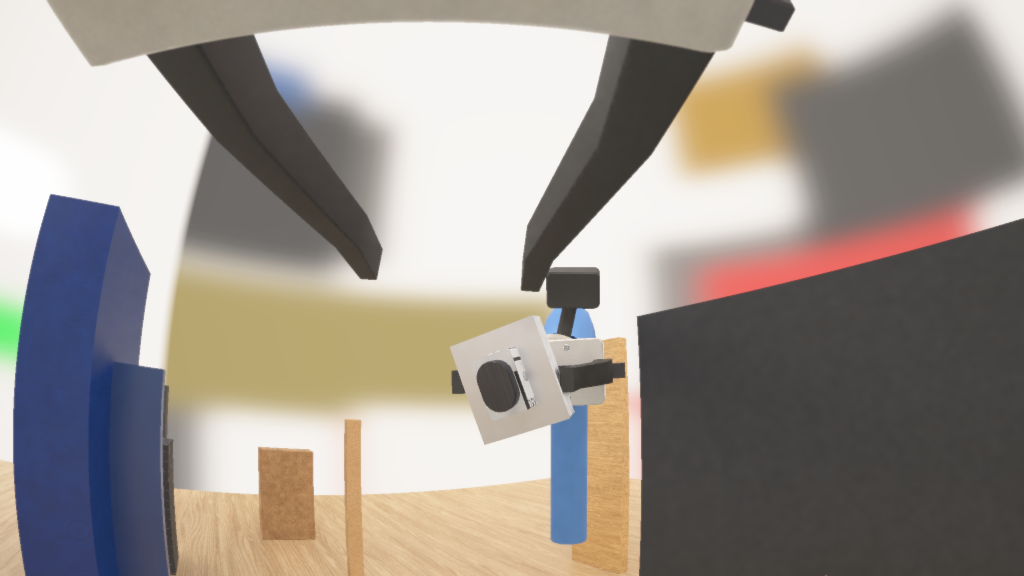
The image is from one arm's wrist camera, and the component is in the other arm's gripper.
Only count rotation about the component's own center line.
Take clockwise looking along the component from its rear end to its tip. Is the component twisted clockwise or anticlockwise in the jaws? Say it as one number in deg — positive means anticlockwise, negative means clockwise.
-18
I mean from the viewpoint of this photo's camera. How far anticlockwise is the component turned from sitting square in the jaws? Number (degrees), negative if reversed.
+18
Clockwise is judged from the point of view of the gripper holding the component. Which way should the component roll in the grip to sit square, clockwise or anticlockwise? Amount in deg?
anticlockwise, 18°
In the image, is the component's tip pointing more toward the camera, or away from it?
toward
